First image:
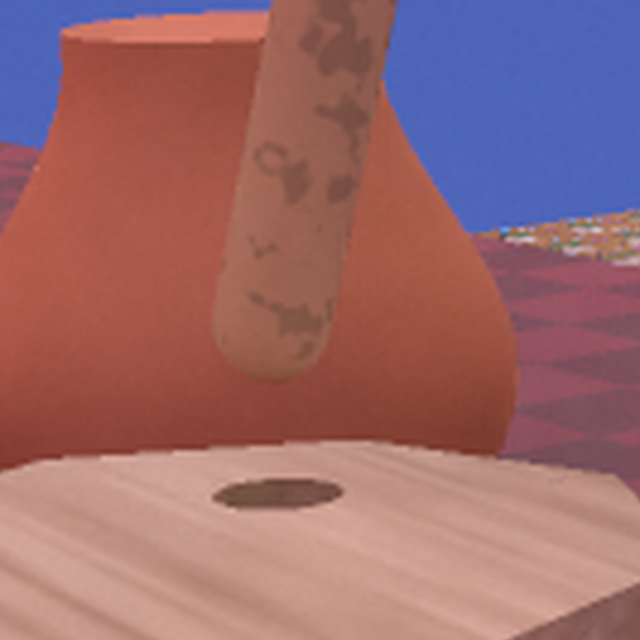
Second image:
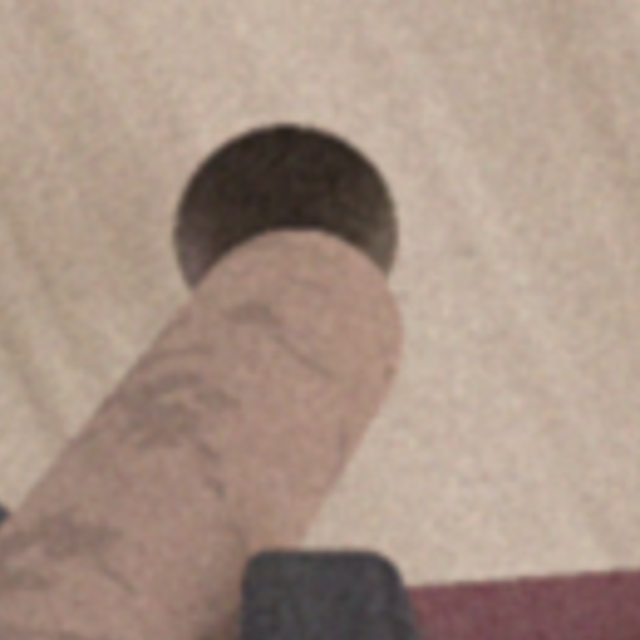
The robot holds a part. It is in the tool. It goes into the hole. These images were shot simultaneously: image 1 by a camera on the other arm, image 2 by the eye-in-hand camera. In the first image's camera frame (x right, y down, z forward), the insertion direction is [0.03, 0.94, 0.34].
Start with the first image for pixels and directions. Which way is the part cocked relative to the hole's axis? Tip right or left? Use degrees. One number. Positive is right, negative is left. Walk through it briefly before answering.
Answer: Tip at (260, 379)
30 mm back along its center line: (330, 22)
If it were straight, that would be at (240, 14)
The difference has a component of 89.8 px right
At about 12.49 px/mm, that's 89.8 / 12.49 = 7.2 mm
Its rear end leans asin(7.2 / 30) = 14° that way, so its tip points left
Final answer: -14

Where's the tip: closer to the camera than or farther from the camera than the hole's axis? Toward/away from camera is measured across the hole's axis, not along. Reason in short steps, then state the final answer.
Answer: The first image: tip at (260, 379), hole at (278, 494)
The second image: tip at (315, 310), hole at (286, 233)
Let g be the gap along the axis, d the offset away from the first image's camera, and s the offset to the right in the first image
s ≈ -1.0 mm
In the first image it looks 9.8 mm out along the axis: 0.97 g + 0.24 d = 9.8
In the second image it looks 3.7 mm out along the axis: 0.26 g + 0.95 d - 0.18 s = 3.7
Solving: g = 9.9 mm, d = 1.0 mm
Final answer: farther
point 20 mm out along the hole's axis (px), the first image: (265, 260)
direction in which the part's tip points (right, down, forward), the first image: [-0.21, 0.93, 0.31]
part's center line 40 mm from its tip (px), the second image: (105, 611)
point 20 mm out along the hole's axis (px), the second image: (305, 353)
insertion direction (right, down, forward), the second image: [-0.07, -0.15, 0.99]
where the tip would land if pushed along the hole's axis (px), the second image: (305, 254)
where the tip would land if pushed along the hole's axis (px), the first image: (266, 491)
